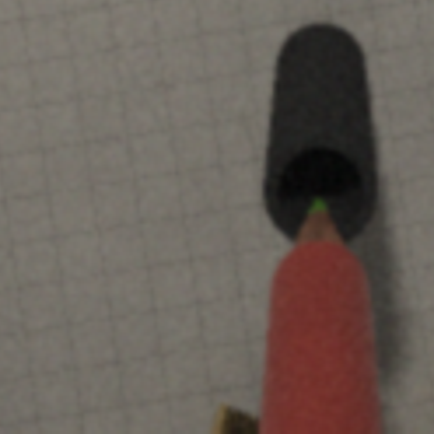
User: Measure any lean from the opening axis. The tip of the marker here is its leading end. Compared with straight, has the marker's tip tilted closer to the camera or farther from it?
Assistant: Farther from the camera.
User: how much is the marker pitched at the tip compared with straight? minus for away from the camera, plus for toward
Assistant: -5°
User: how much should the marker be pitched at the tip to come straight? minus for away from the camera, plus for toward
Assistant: +5°
